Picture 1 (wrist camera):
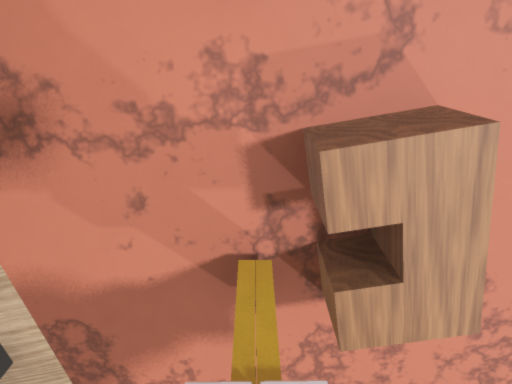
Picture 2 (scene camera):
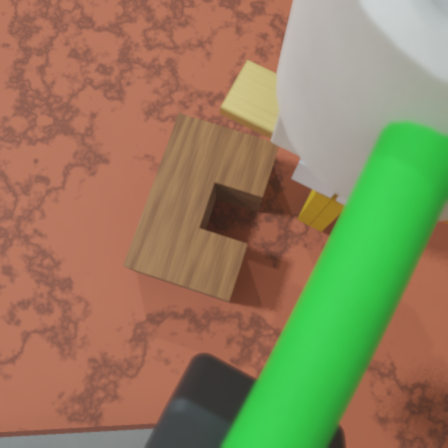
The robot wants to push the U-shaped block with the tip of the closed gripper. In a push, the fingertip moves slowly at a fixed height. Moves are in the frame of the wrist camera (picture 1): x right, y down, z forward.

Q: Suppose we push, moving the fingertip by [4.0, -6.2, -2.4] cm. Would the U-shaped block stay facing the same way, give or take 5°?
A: No

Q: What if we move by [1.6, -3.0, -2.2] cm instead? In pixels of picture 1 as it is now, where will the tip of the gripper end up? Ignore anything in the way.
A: [304, 209]
